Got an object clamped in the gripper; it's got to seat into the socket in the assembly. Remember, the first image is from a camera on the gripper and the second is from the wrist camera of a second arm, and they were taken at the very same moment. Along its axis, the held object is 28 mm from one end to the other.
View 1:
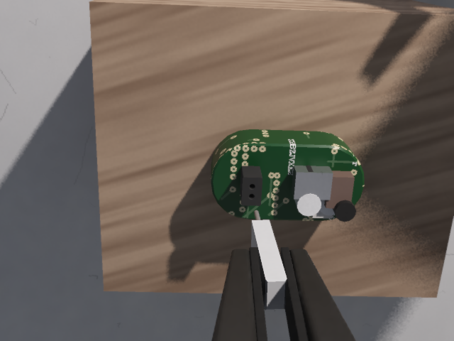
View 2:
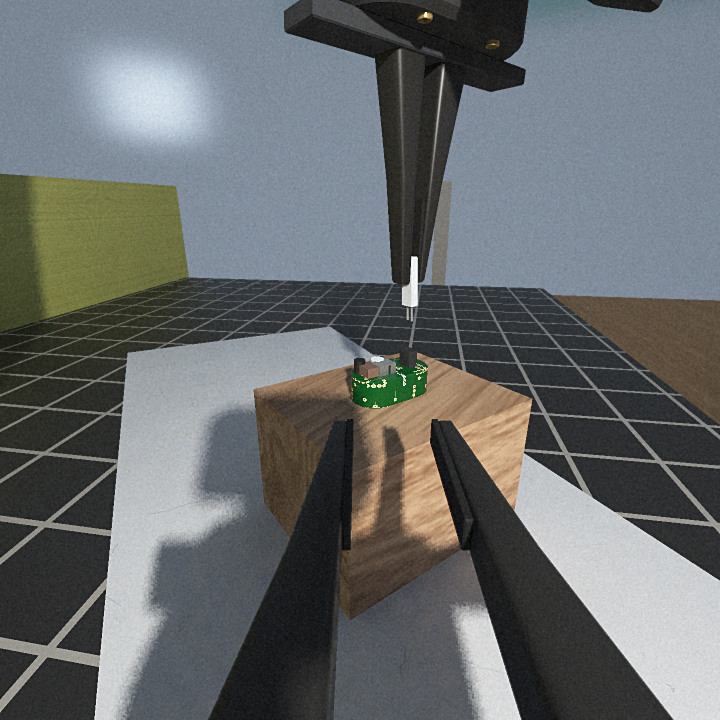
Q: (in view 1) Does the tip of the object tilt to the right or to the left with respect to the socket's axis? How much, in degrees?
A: 2° left
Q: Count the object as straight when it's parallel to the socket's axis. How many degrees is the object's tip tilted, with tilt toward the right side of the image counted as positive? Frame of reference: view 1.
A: -2°
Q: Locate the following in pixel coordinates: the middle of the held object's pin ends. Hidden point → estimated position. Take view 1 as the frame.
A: (256,217)
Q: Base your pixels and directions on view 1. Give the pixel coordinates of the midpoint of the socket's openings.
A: (251,191)
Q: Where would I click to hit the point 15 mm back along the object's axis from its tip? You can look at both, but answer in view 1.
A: (265,254)
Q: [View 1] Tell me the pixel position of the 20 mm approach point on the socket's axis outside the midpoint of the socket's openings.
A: (258,231)
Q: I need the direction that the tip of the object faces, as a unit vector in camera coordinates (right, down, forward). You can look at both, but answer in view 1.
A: [-0.07, -0.38, 0.92]
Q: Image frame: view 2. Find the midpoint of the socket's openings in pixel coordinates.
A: (408,349)
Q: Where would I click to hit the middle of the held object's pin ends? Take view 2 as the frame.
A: (409,320)
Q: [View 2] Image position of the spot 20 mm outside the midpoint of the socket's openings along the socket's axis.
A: (410,306)
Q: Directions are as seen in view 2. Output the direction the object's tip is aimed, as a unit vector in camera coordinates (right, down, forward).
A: [0.05, 0.93, 0.36]
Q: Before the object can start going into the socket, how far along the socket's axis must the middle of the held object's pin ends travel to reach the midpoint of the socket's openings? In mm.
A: 14 mm
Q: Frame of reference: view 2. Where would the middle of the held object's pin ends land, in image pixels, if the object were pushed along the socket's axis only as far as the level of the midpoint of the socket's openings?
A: (408,349)
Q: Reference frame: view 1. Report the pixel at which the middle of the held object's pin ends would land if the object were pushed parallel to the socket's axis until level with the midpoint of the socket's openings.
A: (251,192)
